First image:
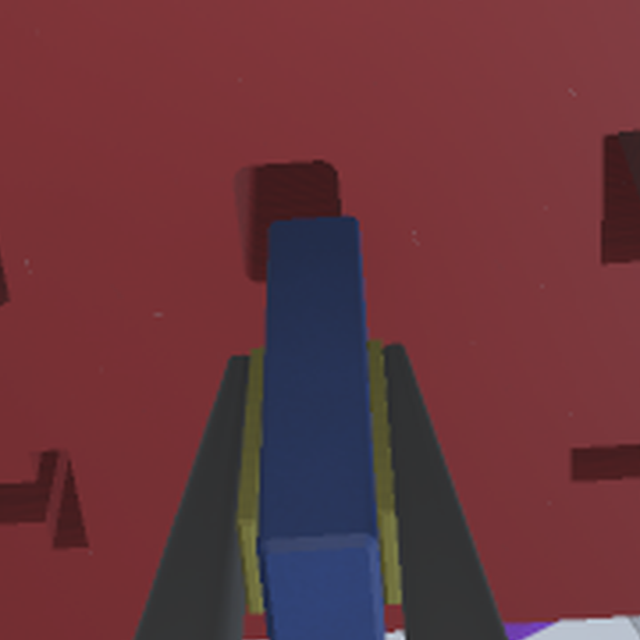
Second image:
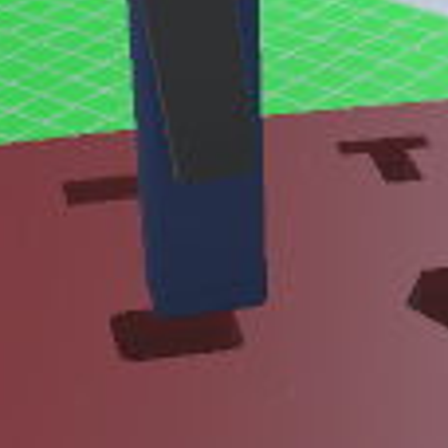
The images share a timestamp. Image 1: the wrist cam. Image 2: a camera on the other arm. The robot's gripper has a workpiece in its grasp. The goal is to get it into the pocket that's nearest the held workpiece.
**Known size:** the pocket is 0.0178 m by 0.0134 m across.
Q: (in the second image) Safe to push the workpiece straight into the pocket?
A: No. Shift the workpiece 4.3 mm left and 4.0 mm to the near side. Then guide it straight in.
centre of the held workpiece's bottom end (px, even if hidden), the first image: (318, 267)
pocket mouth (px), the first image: (290, 223)
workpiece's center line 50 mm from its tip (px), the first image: (321, 531)
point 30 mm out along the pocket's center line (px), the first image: (288, 364)
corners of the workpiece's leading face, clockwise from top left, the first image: (275, 223), (351, 217), (359, 311), (285, 316)
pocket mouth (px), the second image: (176, 330)
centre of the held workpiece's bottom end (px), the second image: (205, 295)
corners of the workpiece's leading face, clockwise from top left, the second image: (150, 284), (247, 271), (261, 306), (163, 319)
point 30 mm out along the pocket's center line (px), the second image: (170, 141)
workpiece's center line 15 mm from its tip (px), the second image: (201, 203)
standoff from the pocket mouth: 3.3 mm
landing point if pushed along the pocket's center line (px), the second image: (206, 315)
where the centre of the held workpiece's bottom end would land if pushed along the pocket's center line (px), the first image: (317, 253)
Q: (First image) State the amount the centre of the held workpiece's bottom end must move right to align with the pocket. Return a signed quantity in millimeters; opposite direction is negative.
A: -3.6
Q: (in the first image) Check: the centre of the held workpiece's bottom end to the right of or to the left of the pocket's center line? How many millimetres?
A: right, 3.6 mm
